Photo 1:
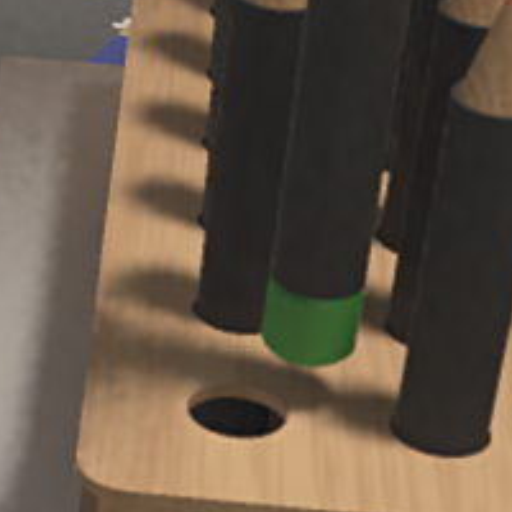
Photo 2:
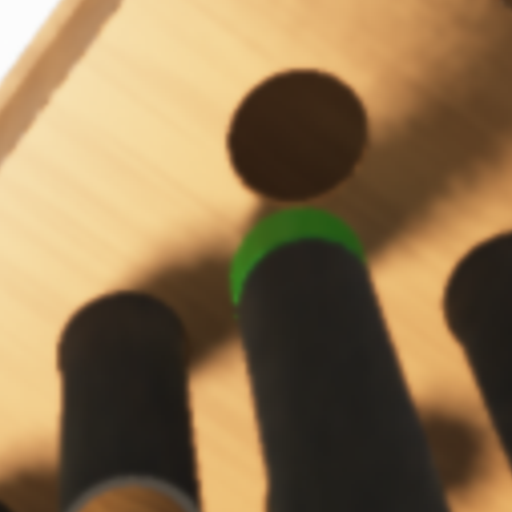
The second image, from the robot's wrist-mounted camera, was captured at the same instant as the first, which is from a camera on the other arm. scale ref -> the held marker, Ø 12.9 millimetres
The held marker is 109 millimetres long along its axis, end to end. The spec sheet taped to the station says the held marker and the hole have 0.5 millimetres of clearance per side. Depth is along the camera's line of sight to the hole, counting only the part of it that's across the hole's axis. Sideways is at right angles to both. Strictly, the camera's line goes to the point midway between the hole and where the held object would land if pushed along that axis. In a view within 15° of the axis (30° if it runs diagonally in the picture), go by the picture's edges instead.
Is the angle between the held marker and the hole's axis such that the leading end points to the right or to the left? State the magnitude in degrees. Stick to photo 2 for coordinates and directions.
0 degrees
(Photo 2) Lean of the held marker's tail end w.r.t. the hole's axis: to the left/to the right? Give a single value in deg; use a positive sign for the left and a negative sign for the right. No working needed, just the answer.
0
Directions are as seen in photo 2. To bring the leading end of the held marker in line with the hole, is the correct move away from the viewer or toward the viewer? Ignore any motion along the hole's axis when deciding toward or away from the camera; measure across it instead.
Toward
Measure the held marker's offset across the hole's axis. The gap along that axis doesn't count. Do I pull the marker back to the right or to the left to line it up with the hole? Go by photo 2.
right
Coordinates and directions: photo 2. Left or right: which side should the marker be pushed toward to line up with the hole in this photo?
right
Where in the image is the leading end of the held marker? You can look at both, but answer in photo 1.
(307, 346)
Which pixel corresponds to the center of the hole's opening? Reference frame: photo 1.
(237, 411)
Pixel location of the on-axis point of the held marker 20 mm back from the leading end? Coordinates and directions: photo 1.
(327, 215)
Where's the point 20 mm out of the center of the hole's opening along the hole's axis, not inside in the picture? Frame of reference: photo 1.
(253, 282)
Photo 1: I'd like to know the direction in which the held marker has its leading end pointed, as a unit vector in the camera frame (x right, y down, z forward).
[-0.05, 0.82, 0.58]
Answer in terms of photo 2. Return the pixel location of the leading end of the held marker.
(296, 268)
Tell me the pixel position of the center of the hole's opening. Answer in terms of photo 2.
(297, 138)
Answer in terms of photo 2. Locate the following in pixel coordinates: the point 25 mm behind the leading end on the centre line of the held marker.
(318, 354)
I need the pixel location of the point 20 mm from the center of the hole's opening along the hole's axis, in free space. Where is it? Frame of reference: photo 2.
(314, 195)
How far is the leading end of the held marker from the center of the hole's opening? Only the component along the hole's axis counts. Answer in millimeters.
7.4 mm
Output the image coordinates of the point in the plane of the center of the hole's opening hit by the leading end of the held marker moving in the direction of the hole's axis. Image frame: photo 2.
(291, 246)
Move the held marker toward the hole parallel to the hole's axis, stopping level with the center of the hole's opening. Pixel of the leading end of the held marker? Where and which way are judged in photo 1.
(301, 392)
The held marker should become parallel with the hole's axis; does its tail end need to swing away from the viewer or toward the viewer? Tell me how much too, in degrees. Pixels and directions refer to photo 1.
0 degrees
